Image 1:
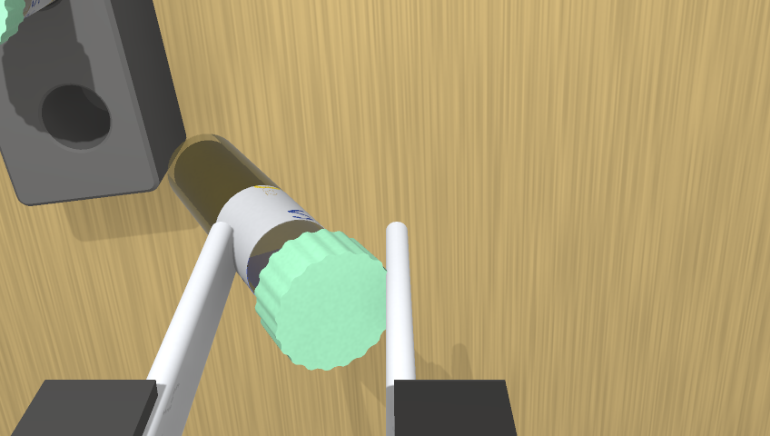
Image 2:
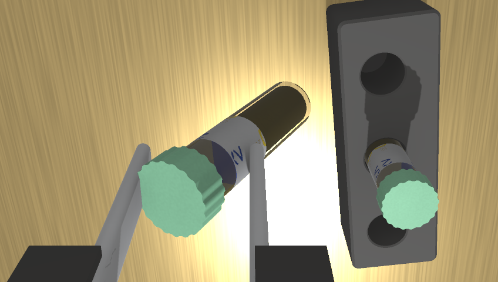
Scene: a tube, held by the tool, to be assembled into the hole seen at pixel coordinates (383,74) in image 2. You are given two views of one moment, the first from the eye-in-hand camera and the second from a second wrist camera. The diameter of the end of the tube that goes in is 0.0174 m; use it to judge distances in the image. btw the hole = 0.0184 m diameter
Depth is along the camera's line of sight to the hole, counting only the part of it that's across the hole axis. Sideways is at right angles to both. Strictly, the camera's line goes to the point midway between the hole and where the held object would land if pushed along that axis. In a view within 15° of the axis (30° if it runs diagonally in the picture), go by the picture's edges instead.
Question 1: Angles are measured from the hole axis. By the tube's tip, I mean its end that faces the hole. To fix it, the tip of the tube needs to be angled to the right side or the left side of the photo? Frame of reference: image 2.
It needs to be angled to the left side.
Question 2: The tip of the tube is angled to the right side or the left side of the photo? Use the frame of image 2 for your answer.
It is angled to the right side.
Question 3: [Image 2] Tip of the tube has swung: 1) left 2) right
2
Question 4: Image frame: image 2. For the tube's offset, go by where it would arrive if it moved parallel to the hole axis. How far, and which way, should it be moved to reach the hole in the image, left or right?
37 mm right
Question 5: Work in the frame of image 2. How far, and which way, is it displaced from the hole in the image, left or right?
37 mm left
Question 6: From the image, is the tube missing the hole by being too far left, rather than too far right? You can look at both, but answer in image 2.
Yes
